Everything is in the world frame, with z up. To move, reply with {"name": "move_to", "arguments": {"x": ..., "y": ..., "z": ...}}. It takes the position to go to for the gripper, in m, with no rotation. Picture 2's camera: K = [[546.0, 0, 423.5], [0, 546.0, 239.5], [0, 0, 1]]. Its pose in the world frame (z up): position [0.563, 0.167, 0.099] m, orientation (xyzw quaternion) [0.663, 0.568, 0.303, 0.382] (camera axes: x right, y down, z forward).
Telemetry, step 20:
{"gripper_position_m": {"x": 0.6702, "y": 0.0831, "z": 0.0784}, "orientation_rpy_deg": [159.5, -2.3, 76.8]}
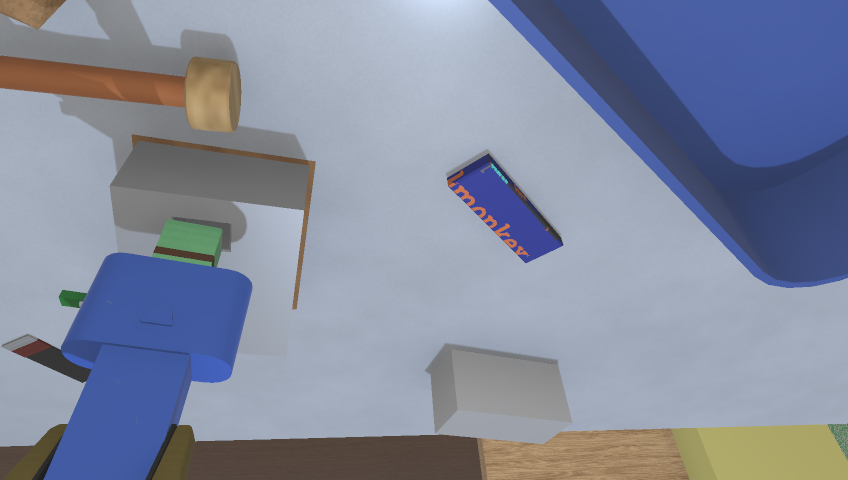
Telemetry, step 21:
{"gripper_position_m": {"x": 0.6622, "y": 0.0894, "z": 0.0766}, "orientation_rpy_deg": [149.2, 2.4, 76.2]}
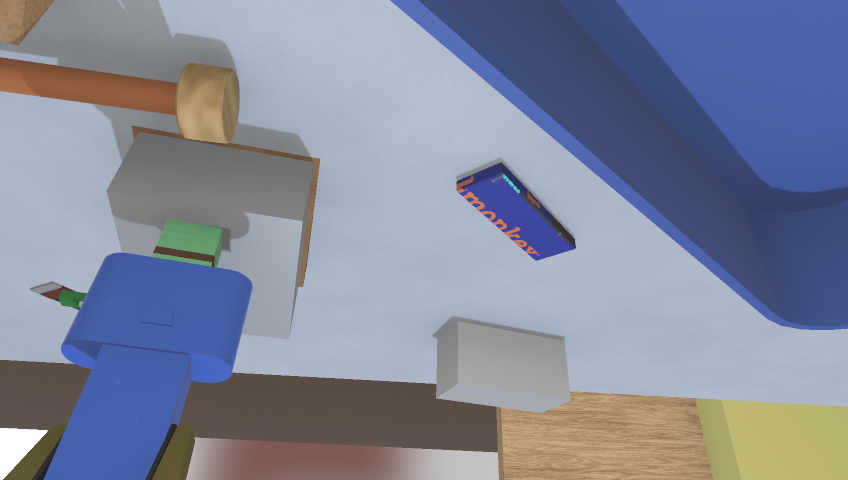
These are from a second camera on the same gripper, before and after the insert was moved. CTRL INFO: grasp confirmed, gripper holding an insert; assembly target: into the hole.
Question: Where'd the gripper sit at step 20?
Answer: {"x": 0.6702, "y": 0.0831, "z": 0.0784}

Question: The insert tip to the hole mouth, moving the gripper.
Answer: {"name": "move_to", "arguments": {"x": 0.6636, "y": 0.0902, "z": 0.0766}}
